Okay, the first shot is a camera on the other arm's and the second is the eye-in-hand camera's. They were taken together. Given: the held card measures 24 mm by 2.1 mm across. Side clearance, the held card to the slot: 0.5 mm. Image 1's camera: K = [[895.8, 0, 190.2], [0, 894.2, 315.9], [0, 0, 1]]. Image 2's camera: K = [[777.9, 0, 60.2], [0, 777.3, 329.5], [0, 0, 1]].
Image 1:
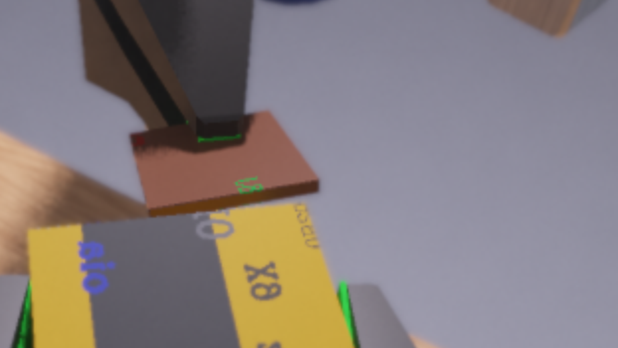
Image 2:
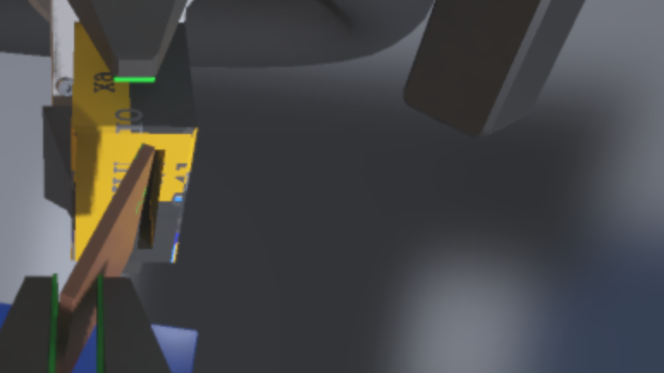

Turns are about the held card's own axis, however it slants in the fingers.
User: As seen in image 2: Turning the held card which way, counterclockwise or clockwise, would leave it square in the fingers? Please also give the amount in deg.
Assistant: Counterclockwise, 5°
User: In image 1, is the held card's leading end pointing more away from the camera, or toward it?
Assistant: Toward
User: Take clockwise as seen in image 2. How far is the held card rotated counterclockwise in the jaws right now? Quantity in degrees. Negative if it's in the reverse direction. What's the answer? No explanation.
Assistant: -5
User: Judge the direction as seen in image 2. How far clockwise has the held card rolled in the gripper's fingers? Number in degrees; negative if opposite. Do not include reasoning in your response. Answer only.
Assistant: 5
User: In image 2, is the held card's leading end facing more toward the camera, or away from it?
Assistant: Away
